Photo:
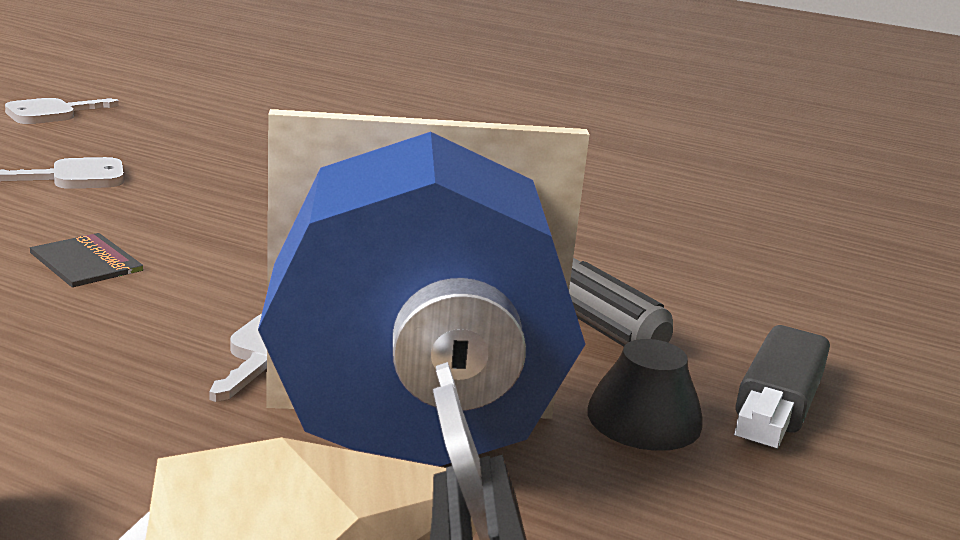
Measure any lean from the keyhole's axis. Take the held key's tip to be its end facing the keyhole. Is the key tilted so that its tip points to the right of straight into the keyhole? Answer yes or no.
no

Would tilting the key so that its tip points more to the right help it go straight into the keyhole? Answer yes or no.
yes

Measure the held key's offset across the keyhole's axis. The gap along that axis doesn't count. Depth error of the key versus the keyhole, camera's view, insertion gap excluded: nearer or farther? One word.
farther

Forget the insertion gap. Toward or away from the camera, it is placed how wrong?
Too far away from the camera

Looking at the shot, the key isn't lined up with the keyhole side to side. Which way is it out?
Left

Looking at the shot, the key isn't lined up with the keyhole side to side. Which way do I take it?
Right

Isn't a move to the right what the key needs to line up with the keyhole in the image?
Yes

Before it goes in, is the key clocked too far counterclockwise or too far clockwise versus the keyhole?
counterclockwise
